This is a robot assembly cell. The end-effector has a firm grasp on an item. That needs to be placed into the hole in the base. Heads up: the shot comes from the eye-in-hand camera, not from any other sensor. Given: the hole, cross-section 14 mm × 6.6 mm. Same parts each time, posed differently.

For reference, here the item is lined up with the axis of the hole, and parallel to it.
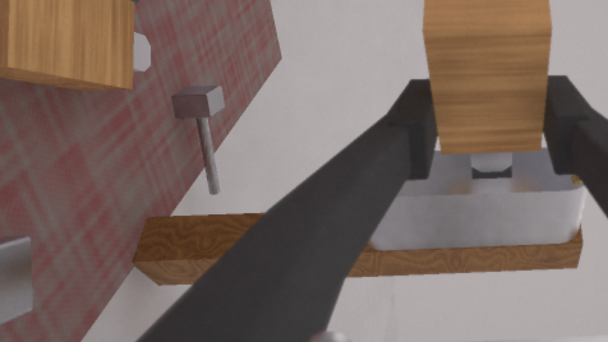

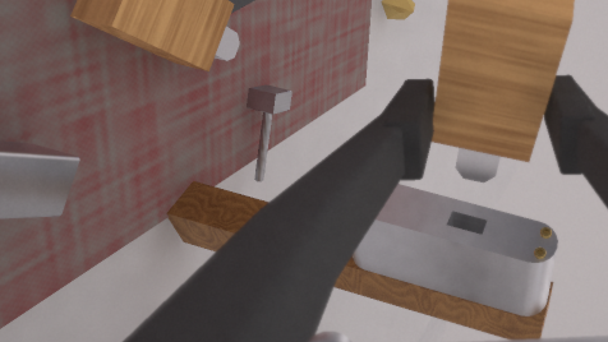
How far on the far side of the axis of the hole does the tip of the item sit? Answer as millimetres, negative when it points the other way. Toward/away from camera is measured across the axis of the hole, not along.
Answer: -1.1
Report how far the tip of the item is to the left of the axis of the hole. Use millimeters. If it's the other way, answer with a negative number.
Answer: -2.7
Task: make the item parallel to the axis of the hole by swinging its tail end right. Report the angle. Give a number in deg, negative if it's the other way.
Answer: -7.5
